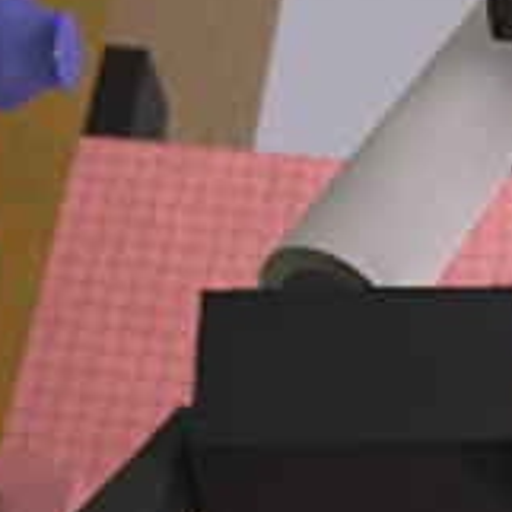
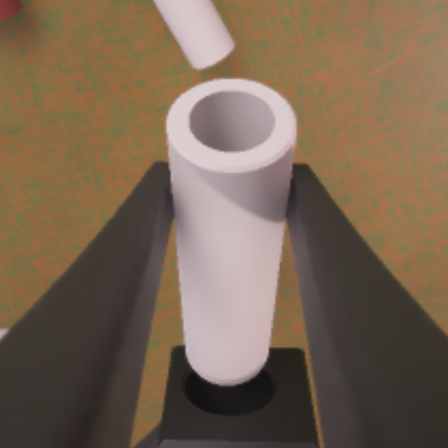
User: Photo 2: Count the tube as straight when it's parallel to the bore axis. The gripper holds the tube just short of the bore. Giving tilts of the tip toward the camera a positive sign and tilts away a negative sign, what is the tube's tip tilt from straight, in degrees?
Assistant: -29°
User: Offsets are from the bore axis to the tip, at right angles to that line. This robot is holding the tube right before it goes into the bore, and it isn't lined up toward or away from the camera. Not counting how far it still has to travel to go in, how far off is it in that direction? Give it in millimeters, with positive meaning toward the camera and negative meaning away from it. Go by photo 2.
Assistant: -2 mm
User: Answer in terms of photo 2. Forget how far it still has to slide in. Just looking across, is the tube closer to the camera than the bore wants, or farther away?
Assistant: farther away
